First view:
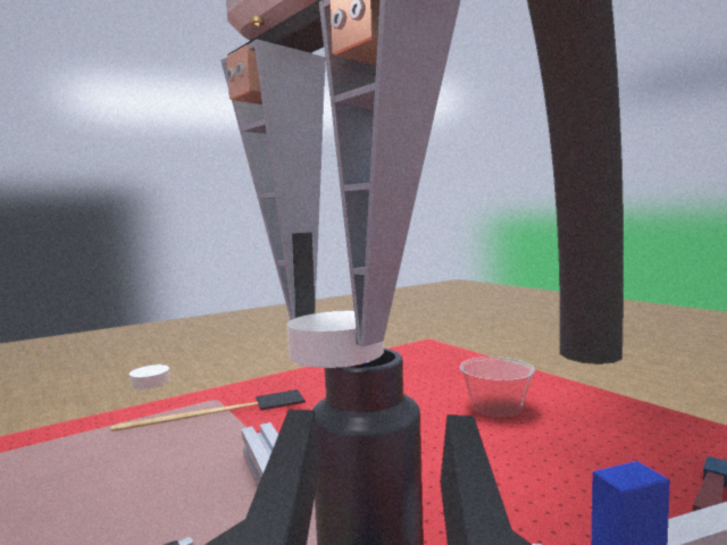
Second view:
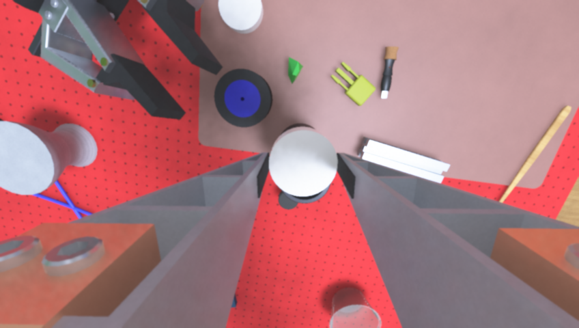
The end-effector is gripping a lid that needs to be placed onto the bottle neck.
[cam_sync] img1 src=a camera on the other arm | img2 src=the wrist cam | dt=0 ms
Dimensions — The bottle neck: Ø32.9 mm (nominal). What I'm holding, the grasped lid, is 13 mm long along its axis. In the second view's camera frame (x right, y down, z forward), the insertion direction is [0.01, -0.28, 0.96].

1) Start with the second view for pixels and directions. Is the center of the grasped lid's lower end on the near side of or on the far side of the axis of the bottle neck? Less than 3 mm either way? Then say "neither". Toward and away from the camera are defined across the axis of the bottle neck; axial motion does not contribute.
near side
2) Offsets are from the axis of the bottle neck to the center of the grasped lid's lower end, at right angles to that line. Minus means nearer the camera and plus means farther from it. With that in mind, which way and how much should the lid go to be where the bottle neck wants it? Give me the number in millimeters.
+16.0 mm
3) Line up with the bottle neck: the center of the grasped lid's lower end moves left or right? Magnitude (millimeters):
0.0 mm
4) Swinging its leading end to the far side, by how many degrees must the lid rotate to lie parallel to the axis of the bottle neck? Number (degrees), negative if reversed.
0
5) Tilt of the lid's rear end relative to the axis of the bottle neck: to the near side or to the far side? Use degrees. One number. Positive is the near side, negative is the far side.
0
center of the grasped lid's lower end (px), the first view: (336, 353)
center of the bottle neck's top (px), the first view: (363, 357)
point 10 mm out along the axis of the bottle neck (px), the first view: (362, 333)
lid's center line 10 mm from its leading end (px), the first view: (335, 328)
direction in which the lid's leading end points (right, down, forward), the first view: [0.05, 0.99, 0.10]
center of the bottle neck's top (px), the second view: (305, 180)
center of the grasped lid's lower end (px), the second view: (301, 158)
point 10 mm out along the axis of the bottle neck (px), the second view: (306, 186)
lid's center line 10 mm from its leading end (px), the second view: (302, 162)
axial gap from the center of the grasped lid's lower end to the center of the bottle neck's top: 5.7 mm
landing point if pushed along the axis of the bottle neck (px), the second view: (301, 155)
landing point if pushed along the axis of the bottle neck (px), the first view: (337, 367)
